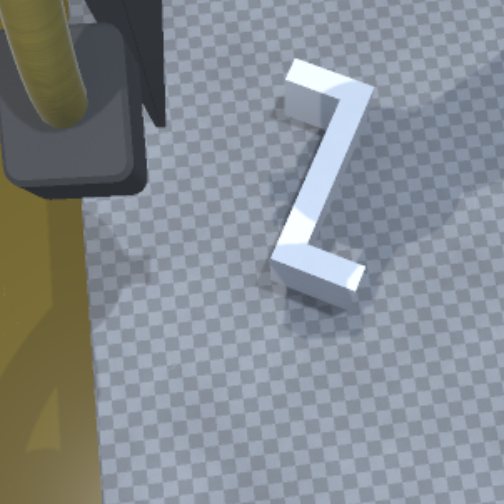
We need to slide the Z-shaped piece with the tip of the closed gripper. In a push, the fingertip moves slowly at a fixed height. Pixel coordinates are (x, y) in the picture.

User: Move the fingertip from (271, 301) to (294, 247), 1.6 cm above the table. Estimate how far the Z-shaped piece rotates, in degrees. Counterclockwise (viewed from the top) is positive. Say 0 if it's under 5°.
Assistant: 0
